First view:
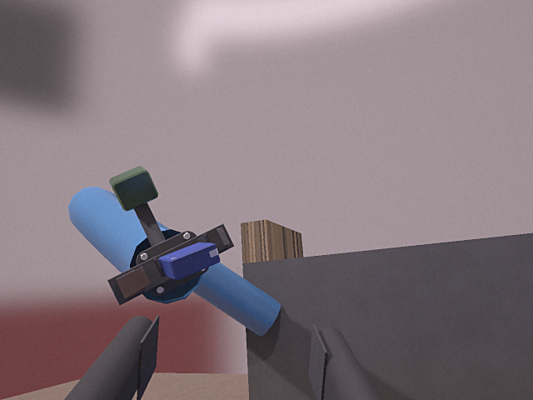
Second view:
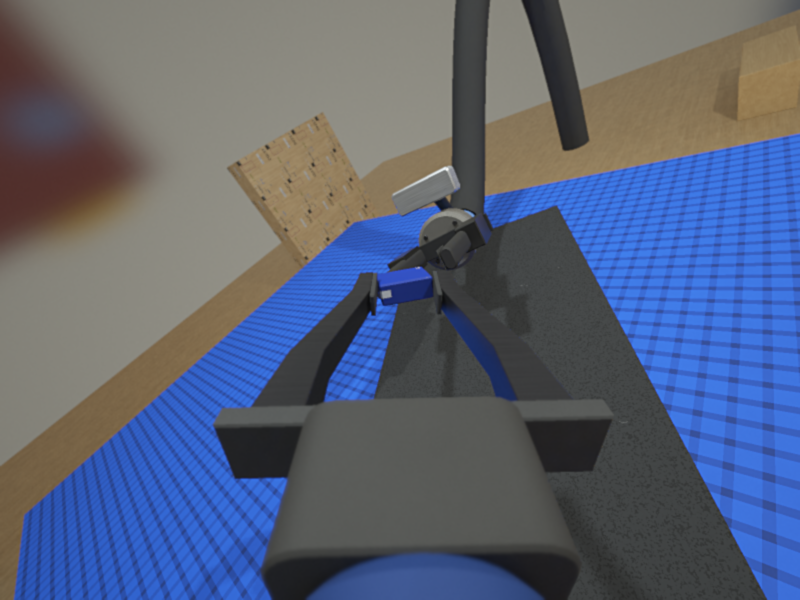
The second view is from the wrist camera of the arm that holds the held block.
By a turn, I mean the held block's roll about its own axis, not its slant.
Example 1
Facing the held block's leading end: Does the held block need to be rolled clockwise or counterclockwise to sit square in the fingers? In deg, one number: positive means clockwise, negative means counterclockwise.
-7
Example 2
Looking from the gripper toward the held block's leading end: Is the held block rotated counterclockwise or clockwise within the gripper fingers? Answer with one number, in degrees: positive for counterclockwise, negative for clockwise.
7
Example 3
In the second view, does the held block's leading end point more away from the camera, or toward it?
away
